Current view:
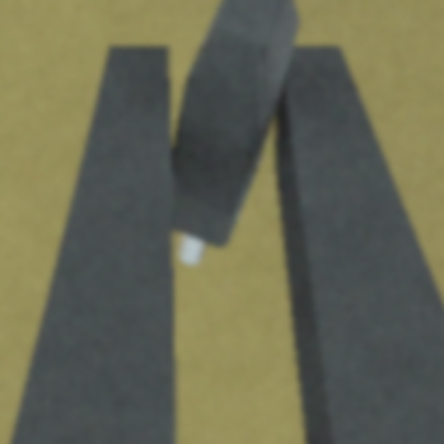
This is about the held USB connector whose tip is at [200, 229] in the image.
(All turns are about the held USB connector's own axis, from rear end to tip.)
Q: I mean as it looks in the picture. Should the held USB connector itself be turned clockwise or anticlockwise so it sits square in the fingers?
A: anticlockwise
